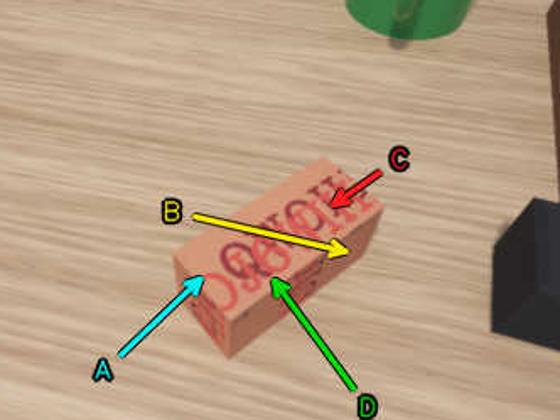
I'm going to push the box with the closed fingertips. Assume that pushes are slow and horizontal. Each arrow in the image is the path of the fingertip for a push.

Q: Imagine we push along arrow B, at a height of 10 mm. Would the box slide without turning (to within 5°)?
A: No

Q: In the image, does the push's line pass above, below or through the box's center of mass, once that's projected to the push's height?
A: Above it

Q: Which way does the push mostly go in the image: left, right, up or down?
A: right

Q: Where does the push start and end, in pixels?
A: From [194, 216] to [344, 251]
